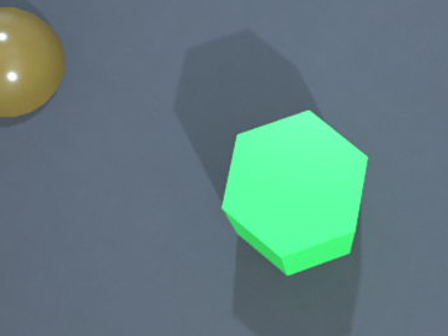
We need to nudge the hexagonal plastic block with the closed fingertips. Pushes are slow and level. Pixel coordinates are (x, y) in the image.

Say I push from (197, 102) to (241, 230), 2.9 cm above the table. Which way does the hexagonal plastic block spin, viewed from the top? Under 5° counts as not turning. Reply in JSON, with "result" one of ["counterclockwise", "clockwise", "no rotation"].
{"result": "counterclockwise"}
